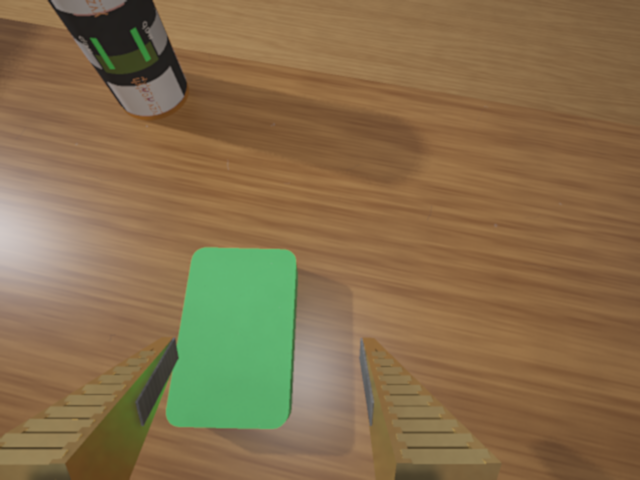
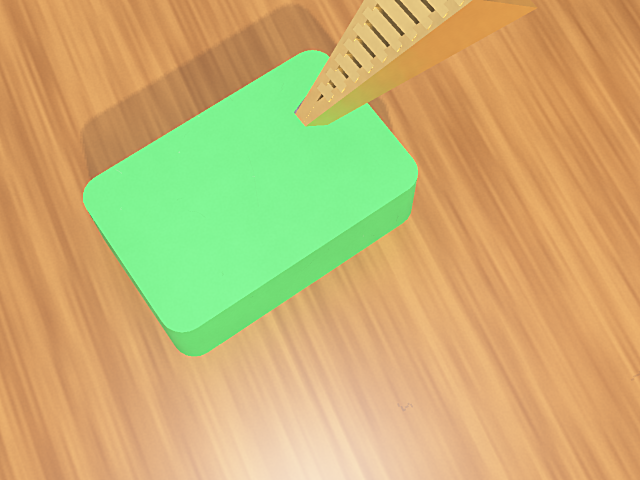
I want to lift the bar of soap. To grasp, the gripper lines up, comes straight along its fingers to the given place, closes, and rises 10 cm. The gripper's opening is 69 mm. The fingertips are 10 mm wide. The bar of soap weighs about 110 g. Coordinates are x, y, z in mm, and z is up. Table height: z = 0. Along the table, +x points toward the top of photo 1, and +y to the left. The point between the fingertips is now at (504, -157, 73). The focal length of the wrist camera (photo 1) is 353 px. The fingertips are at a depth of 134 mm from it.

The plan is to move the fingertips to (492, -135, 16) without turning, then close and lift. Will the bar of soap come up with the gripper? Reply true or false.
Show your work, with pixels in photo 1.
Open fingertips: (169, 383) and (304, 384)
Their height above the table: 16 mm
Way in: clear.
The fingers overlap it by 19 mm from their tips.
Width at the pads: 57 mm
Once gripped, the pads press on it head-on.
Weight: about 110 g
Center of mass: (241, 333)
The pads can hold that.
Answer: true
